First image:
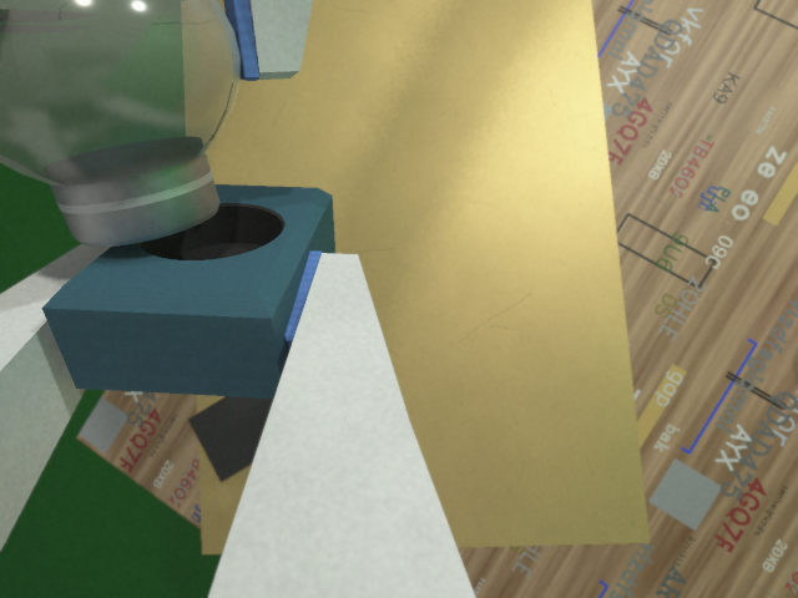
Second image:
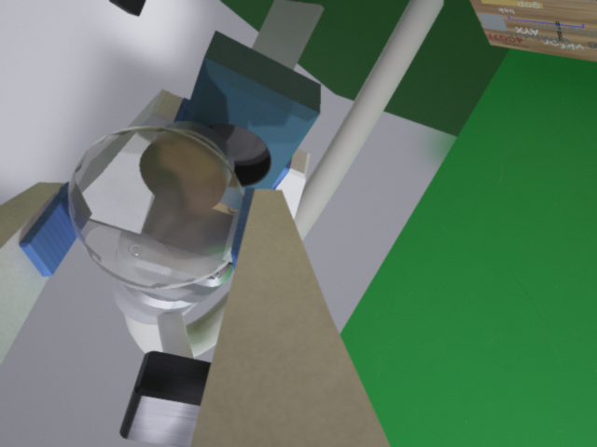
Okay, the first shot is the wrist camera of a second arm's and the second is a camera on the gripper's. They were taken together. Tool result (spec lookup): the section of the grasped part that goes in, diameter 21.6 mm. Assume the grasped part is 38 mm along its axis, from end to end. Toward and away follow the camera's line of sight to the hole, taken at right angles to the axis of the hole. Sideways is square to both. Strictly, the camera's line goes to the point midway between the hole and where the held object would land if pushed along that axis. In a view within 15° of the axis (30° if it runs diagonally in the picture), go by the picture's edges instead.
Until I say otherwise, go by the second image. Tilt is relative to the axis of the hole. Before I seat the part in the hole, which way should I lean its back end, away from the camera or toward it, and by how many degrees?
Away from the camera, by 5 degrees.
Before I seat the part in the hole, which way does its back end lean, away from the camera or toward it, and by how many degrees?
Toward the camera, by 5 degrees.
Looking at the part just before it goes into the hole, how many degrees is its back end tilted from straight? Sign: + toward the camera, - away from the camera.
+5°
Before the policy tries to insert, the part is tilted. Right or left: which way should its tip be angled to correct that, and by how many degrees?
Left, 8 degrees
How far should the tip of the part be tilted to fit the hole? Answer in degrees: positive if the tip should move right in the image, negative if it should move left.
-8°
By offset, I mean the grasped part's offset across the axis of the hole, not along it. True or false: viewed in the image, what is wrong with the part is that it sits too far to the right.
False
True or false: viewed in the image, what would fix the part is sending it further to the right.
True
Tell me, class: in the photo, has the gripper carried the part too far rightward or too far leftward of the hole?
It has carried it too far leftward.
